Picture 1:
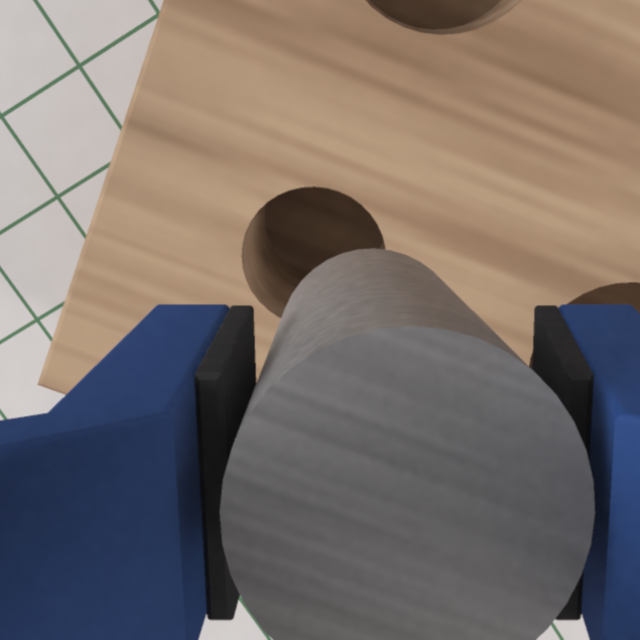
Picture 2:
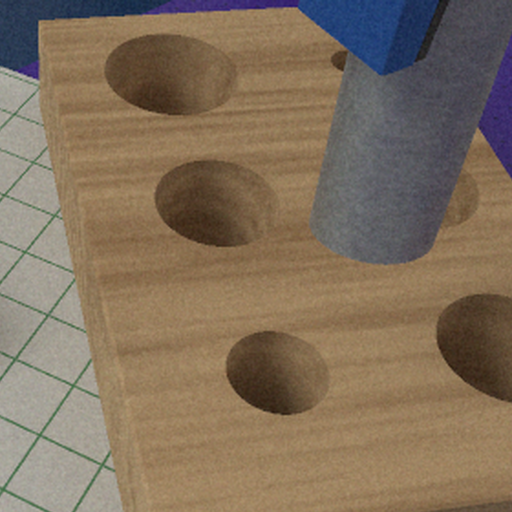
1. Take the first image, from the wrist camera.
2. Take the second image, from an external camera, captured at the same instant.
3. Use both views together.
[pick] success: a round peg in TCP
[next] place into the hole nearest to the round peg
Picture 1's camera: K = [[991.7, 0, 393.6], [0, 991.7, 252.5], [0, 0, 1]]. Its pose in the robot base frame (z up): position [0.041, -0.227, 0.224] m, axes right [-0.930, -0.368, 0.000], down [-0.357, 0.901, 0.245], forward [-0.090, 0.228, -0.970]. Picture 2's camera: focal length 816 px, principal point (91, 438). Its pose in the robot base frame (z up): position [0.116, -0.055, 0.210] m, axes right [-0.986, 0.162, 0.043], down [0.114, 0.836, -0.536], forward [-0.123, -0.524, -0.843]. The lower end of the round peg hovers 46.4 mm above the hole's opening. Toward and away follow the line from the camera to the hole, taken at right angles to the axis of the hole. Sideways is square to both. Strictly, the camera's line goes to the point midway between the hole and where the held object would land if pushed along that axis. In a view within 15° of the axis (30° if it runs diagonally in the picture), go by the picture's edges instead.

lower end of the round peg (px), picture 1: (372, 340)
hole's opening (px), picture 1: (313, 257)
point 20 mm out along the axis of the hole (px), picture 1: (304, 286)
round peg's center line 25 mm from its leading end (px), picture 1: (379, 374)
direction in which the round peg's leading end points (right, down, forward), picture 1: [-0.06, -0.08, 1.00]
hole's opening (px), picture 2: (277, 371)
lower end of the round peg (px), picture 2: (371, 228)
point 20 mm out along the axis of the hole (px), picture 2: (296, 322)
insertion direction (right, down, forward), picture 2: [-0.04, 0.54, 0.84]
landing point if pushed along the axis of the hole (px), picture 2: (314, 356)
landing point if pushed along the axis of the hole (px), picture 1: (377, 262)
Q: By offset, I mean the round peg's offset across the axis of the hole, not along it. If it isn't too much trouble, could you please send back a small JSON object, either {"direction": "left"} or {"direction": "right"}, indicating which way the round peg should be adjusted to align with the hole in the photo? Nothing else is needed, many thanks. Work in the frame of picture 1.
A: {"direction": "left"}
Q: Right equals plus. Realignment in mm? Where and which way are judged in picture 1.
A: -12 mm
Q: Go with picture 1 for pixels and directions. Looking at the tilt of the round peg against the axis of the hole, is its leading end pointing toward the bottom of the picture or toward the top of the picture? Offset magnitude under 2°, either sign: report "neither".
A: down
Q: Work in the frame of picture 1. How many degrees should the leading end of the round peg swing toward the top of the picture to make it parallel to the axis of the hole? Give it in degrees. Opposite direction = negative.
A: 10
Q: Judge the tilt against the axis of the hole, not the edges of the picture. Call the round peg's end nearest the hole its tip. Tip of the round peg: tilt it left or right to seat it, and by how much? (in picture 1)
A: Right by 3°
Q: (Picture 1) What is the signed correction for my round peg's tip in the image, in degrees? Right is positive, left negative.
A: 3°
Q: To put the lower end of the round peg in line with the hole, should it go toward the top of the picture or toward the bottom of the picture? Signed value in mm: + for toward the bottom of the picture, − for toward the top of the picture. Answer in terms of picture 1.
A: -1
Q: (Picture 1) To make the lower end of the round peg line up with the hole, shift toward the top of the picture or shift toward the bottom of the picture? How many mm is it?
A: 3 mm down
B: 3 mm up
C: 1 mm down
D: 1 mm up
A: D
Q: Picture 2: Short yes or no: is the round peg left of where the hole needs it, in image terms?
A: No
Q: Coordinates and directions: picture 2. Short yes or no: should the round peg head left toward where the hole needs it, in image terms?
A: Yes
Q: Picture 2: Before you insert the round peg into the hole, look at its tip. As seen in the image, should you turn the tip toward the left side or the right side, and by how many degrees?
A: The left side, 6 degrees
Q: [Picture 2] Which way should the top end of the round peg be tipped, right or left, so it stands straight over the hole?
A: It should be tipped right.
